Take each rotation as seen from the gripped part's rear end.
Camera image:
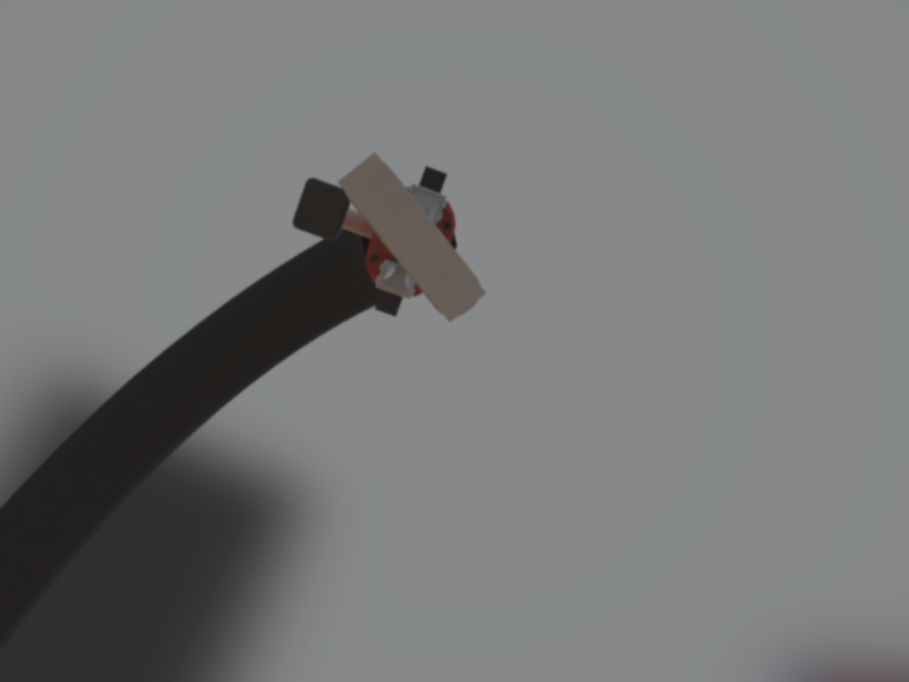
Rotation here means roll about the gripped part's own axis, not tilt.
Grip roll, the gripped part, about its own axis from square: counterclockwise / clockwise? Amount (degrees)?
31° counterclockwise
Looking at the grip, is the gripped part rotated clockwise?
No
